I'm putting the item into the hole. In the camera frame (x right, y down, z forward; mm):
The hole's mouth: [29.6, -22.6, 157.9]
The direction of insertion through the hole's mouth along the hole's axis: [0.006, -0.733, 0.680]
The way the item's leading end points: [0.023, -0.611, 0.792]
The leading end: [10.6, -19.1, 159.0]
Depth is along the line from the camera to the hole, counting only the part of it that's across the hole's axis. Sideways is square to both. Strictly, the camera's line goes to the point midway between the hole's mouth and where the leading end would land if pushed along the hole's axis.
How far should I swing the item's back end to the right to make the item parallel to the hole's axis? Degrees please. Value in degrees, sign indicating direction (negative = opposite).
-1
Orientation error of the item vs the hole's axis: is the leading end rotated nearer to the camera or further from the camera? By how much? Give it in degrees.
10° further
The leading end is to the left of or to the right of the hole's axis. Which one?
left
